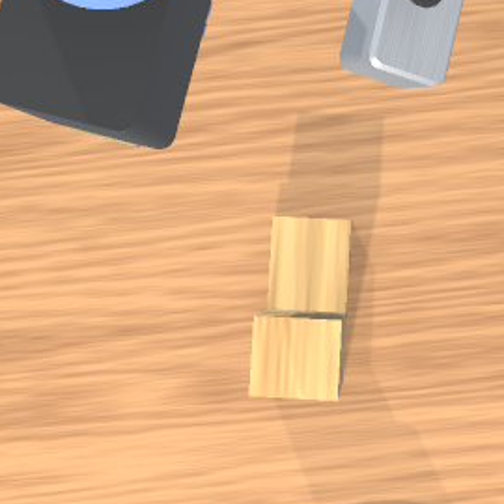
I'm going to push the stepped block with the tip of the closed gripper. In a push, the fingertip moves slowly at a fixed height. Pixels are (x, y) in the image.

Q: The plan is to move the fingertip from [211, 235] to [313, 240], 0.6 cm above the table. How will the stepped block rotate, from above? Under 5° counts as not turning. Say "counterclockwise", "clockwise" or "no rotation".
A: clockwise
